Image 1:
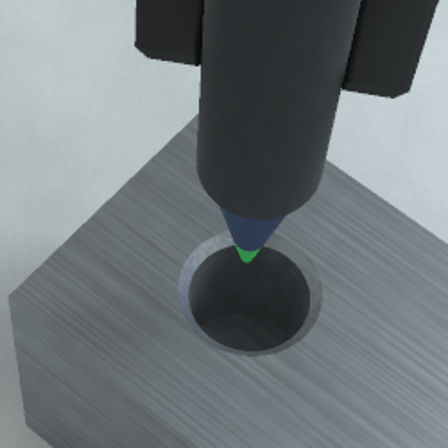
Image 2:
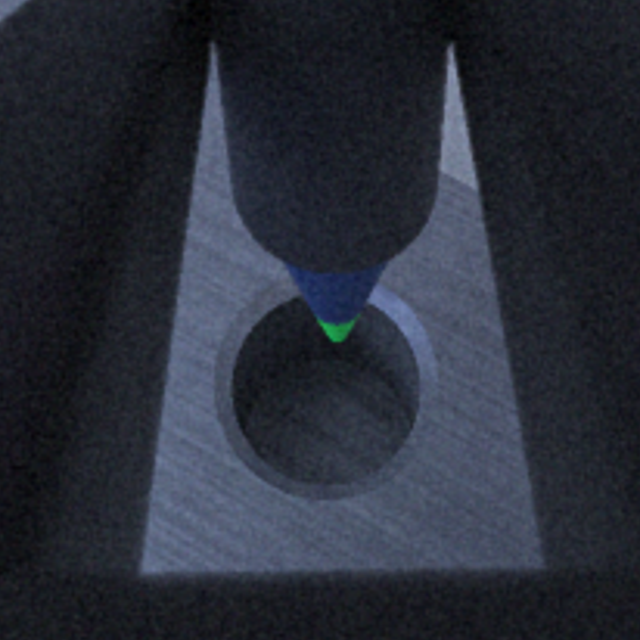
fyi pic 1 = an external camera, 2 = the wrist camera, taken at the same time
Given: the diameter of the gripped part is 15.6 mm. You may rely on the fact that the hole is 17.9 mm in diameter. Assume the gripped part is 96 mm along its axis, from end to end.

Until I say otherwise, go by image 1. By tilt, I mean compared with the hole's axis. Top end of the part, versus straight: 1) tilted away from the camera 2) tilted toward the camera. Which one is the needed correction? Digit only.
1

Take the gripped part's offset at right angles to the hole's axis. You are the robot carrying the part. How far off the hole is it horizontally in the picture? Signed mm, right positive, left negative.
-1 mm

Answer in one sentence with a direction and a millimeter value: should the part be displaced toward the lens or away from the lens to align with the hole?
It should be displaced 1 mm away from the lens.

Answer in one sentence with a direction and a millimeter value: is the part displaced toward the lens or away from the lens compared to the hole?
It is displaced 1 mm toward the lens.

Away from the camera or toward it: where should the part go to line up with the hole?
Away from it
